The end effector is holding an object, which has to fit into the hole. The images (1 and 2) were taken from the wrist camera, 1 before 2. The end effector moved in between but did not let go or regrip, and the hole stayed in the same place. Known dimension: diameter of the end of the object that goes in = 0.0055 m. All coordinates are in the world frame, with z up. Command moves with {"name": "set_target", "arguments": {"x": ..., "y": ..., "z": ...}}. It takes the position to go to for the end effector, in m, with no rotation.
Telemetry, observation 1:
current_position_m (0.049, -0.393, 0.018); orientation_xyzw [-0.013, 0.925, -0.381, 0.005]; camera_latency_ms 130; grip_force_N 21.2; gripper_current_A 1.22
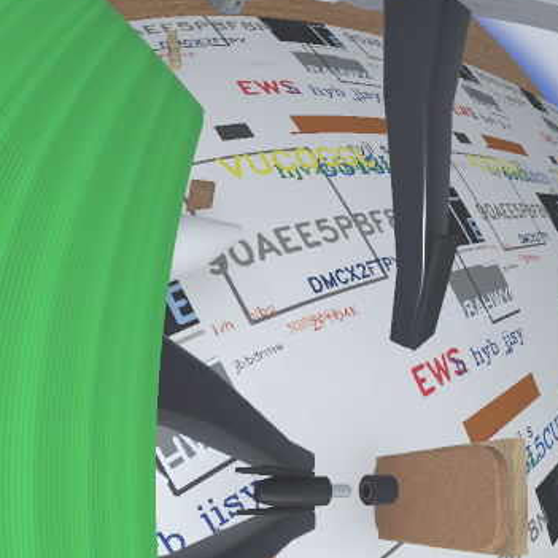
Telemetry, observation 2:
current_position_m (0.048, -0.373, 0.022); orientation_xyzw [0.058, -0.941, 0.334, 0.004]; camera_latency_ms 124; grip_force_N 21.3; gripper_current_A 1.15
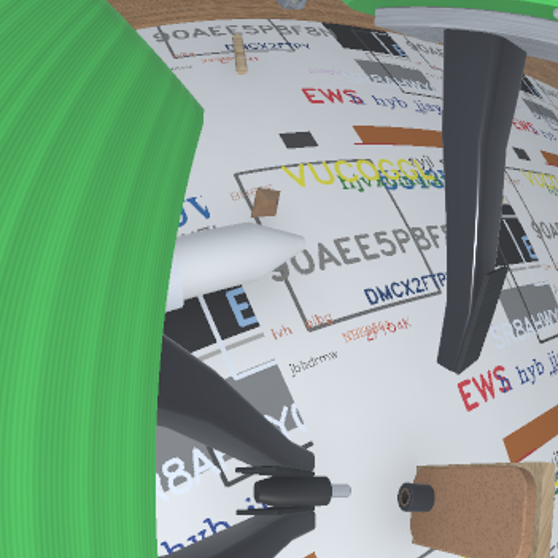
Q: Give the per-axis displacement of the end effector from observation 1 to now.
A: (-0.001, 0.020, 0.004)
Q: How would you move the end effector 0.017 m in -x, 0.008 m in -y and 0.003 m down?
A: {"name": "set_target", "arguments": {"x": 0.031, "y": -0.381, "z": 0.019}}
